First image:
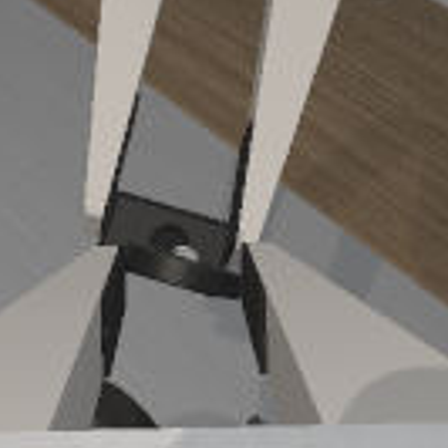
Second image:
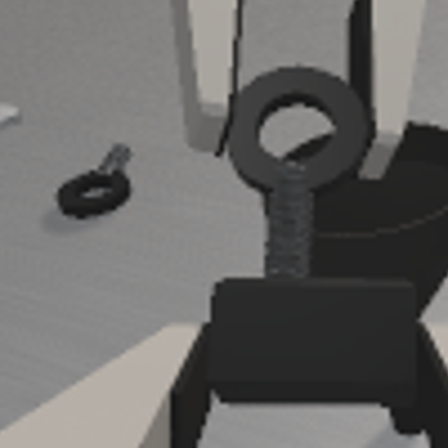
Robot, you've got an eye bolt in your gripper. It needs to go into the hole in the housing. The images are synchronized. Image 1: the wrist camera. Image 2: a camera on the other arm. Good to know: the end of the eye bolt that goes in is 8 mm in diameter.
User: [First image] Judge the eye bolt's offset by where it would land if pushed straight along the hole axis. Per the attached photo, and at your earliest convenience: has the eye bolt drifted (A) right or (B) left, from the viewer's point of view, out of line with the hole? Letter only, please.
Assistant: A
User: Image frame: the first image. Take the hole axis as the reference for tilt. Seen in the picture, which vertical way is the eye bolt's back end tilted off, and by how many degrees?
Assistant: Down, 5°
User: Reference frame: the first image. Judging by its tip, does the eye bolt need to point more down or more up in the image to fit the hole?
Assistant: down
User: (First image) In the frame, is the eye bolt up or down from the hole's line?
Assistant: It's down from the line in the frame.
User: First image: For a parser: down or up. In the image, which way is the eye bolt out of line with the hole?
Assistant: down
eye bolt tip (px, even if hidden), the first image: (183, 263)
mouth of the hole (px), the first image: (169, 244)
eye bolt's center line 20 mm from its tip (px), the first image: (183, 268)
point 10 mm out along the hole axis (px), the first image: (170, 242)
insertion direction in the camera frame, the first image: [-0.05, 0.23, 0.97]
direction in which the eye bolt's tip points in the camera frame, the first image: [-0.01, 0.16, 0.99]
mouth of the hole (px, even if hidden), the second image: (310, 292)
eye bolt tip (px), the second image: (285, 281)
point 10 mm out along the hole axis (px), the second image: (312, 233)
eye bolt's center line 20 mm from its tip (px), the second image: (293, 174)
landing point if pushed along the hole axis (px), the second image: (285, 298)
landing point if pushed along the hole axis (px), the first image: (182, 263)
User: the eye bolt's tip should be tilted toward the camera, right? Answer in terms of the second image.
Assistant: no
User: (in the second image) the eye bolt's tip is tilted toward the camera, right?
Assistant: yes
